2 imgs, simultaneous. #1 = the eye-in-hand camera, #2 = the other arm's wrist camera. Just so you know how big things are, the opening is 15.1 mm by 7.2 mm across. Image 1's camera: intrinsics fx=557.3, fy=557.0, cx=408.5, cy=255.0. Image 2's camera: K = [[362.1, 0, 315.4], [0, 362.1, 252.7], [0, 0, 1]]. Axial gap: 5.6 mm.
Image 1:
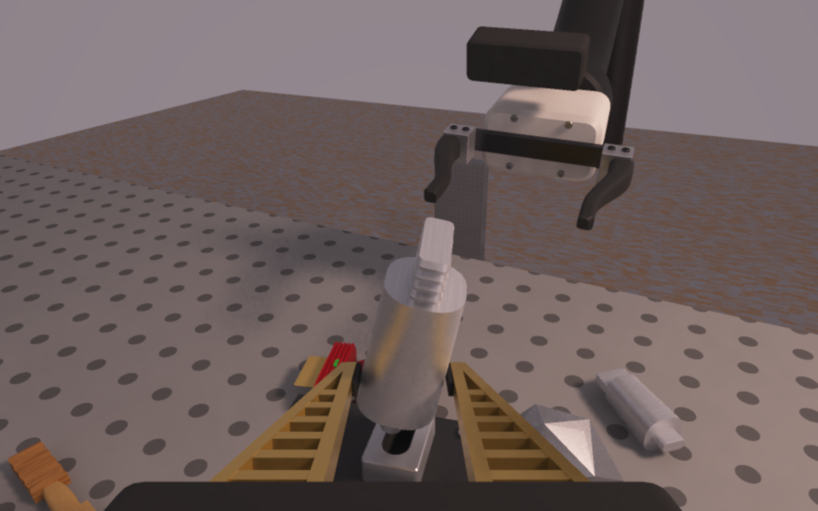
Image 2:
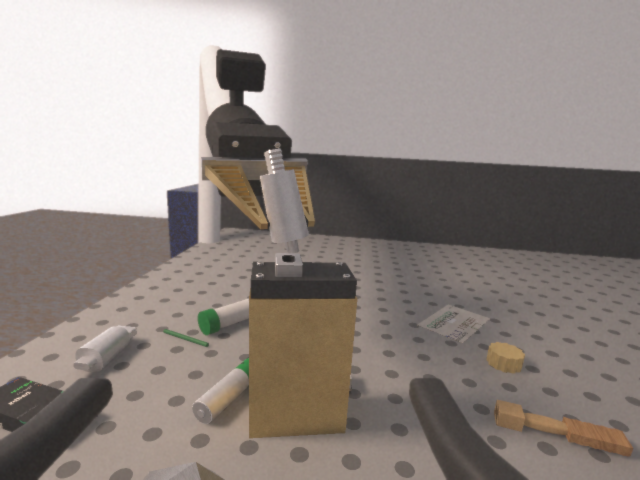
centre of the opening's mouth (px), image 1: (399, 434)
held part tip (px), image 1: (392, 414)
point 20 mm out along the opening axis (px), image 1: (397, 381)
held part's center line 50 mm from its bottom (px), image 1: (426, 283)
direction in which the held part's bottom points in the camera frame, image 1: [-0.18, 0.81, 0.55]
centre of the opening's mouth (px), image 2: (288, 258)
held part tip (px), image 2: (292, 251)
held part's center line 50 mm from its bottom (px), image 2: (276, 172)
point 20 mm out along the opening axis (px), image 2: (289, 228)
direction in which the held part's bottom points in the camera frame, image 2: [0.18, 0.95, 0.24]
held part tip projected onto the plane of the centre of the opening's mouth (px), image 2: (292, 259)
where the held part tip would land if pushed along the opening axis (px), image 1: (393, 428)
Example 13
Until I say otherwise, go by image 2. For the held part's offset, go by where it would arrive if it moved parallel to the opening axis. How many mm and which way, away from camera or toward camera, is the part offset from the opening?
1.4 mm toward the camera.
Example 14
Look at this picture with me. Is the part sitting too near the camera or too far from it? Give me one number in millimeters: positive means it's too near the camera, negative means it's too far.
+1.4 mm
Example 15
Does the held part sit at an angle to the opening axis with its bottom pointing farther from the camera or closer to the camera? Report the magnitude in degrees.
closer, 3 degrees
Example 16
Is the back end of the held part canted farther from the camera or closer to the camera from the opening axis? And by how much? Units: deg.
farther, 3 degrees
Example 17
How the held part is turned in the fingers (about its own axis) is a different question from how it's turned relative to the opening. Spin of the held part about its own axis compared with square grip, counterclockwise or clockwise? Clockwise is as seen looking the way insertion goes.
clockwise
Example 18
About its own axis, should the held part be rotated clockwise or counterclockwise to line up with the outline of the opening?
clockwise
